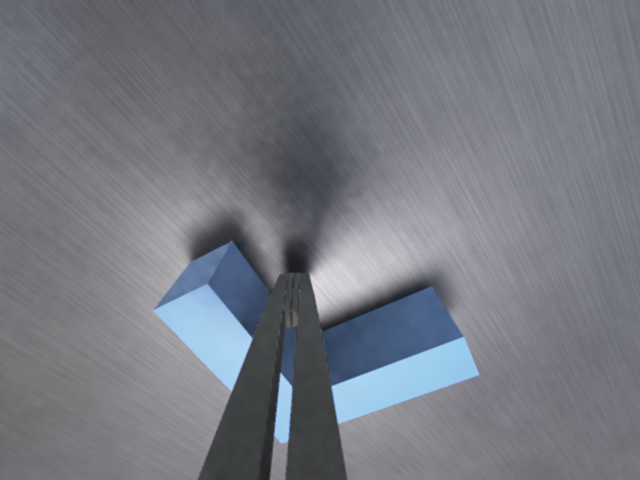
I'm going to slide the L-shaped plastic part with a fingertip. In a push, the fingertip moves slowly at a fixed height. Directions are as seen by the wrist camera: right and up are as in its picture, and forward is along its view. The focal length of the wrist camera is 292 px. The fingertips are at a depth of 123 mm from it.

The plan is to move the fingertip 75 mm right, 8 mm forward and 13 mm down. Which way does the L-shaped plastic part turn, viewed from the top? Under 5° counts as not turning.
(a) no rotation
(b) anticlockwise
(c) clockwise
c
